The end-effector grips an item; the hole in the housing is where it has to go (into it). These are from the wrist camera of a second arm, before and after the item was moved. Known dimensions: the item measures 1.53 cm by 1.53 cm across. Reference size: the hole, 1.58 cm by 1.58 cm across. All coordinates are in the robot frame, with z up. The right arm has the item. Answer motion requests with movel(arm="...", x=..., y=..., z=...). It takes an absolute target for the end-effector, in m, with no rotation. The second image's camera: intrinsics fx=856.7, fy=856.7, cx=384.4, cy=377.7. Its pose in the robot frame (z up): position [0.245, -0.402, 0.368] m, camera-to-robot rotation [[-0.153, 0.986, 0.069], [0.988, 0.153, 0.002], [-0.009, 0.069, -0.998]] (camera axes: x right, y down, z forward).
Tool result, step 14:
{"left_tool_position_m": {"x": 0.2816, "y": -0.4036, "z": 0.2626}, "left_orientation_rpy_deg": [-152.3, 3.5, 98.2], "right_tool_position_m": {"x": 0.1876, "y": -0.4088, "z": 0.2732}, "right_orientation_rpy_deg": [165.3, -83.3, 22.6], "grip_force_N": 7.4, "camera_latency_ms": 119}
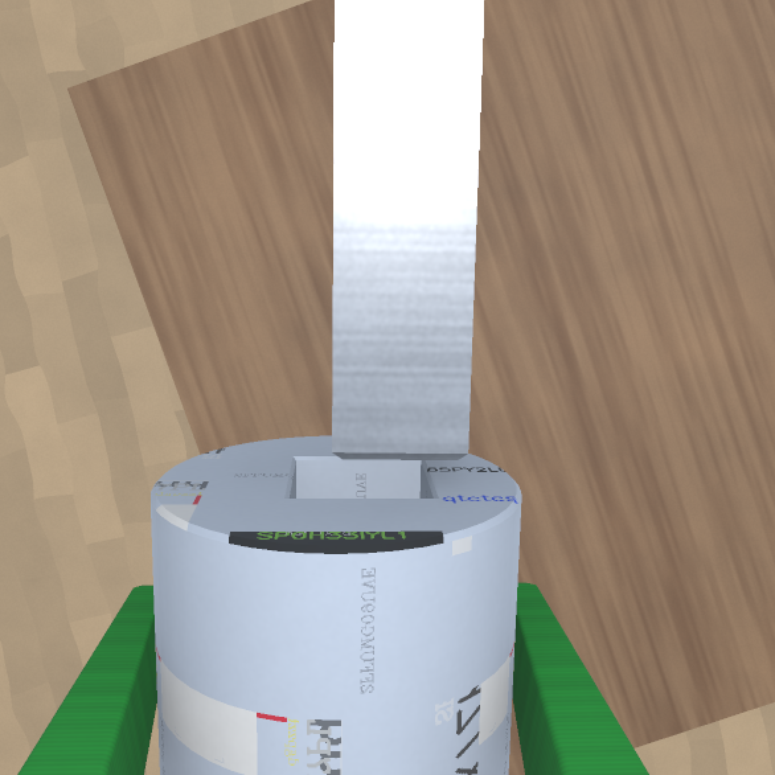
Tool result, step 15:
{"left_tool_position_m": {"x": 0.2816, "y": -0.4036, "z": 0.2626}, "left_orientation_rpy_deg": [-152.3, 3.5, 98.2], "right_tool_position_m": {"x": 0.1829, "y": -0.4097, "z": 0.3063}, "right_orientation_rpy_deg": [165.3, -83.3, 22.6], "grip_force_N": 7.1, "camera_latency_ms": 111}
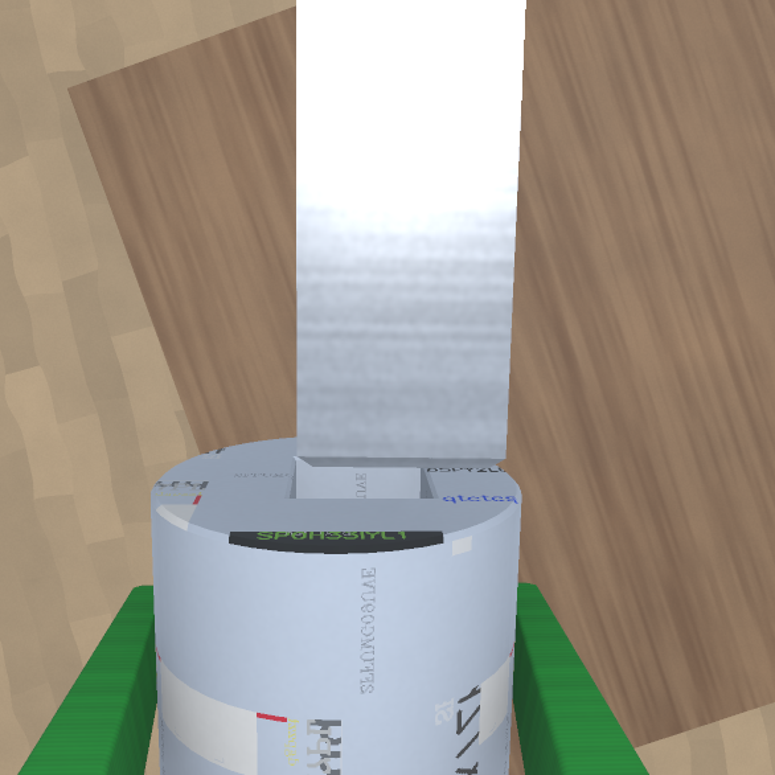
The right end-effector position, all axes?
{"x": 0.1829, "y": -0.4097, "z": 0.3063}
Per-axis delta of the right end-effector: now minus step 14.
{"x": -0.0047, "y": -0.0009, "z": 0.0331}
